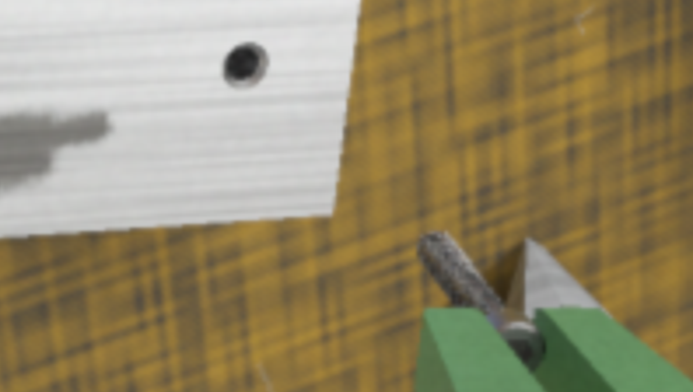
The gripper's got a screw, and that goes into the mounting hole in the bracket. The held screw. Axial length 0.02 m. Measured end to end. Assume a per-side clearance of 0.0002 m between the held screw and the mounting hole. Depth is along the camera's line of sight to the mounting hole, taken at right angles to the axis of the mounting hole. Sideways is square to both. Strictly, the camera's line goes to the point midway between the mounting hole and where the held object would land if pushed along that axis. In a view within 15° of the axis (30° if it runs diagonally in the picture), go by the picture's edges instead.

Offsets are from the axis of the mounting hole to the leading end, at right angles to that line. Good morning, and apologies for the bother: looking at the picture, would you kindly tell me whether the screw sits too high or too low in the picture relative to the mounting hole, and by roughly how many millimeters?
Too low, by 2.2 mm
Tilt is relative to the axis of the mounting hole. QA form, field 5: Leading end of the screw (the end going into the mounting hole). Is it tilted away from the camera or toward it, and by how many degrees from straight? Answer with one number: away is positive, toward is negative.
9.1°
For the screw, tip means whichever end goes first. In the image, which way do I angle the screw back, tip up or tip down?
Tip down
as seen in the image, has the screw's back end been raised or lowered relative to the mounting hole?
it's been lowered.
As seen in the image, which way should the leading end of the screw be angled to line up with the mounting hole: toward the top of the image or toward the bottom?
bottom
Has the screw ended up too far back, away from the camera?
Yes
